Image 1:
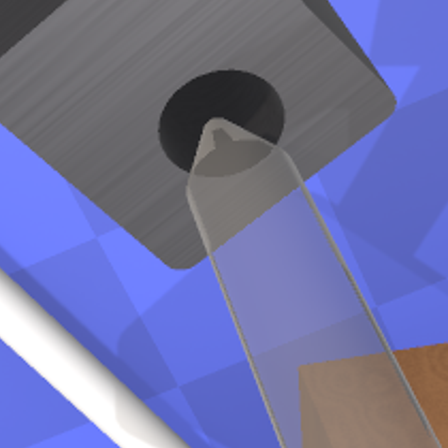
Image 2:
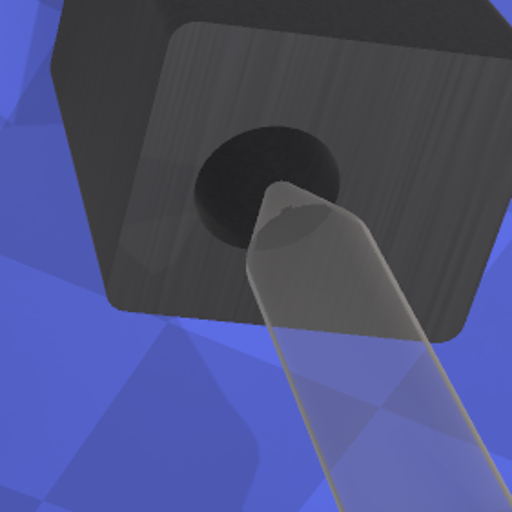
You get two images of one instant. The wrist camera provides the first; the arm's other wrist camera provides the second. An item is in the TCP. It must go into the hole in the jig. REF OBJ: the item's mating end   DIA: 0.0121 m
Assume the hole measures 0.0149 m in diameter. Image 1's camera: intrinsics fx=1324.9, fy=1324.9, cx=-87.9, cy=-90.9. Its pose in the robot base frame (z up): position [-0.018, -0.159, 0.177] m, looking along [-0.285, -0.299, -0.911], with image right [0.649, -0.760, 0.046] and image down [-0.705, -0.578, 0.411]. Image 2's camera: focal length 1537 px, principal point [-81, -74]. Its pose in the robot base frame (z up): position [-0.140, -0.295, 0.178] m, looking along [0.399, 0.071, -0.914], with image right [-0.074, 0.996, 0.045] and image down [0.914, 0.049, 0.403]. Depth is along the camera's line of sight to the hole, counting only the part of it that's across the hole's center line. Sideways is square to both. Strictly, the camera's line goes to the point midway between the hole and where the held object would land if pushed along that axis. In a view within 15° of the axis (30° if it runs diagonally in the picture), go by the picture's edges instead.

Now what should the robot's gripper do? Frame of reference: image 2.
Move the item 1.0 mm left. Then slide it straight in.
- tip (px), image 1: [216, 128]
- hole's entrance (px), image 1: [221, 124]
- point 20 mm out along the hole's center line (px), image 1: [271, 233]
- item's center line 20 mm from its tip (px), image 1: [266, 240]
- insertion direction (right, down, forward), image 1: [-0.05, -0.41, 0.91]
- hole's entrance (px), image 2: [267, 189]
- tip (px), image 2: [280, 193]
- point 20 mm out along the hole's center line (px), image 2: [323, 314]
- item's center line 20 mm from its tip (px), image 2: [338, 319]
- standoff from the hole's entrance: 1.3 mm
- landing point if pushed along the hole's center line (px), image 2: [276, 186]
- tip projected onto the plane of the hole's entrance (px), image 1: [213, 122]

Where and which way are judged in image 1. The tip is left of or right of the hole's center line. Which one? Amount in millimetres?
left, 0.7 mm

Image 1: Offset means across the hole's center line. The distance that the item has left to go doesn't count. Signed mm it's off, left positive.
0.7 mm
